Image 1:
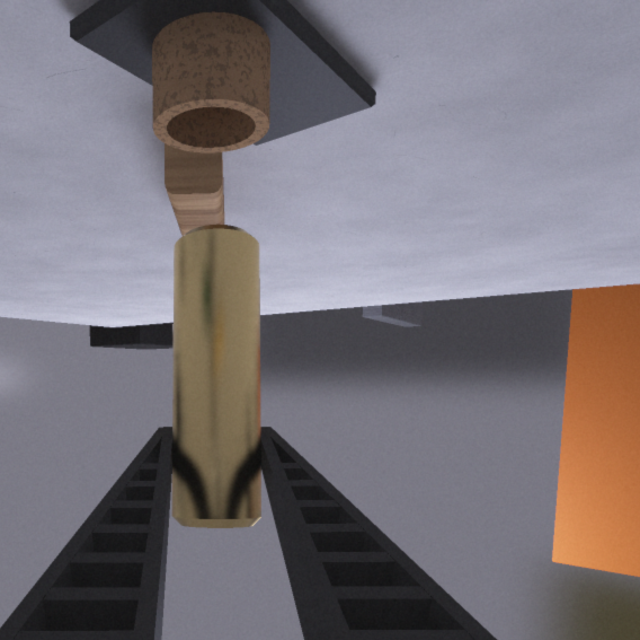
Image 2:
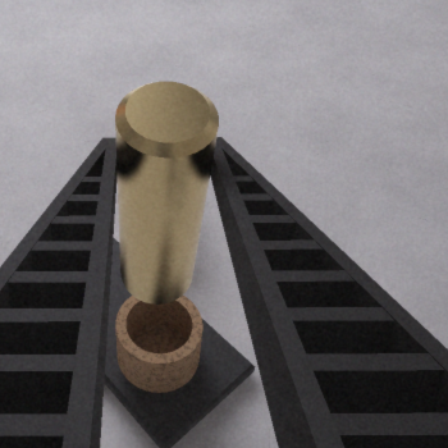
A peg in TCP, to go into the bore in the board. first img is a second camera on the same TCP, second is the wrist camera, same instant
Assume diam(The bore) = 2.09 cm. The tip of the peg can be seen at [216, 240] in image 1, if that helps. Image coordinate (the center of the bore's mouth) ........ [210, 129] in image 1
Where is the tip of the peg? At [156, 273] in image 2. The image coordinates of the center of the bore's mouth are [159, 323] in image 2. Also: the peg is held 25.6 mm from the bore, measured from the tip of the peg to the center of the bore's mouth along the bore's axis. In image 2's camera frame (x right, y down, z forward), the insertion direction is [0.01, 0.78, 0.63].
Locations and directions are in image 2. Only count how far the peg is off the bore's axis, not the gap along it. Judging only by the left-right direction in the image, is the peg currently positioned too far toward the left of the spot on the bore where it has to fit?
Yes
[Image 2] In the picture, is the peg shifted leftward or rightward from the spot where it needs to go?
It's shifted leftward.
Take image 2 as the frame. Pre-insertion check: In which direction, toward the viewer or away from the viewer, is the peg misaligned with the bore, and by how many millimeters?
Toward the viewer, 1 mm
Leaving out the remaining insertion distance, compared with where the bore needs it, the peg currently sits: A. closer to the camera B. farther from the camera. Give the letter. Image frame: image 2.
A
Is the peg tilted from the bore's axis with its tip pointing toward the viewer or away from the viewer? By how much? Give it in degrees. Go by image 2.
away, 11°
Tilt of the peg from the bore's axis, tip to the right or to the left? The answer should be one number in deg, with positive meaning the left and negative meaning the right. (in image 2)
1
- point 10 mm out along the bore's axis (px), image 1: [210, 173]
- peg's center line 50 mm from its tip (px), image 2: [163, 165]
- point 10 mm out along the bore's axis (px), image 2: [159, 304]
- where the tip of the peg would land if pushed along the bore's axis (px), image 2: [155, 326]
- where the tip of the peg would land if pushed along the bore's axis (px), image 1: [216, 127]
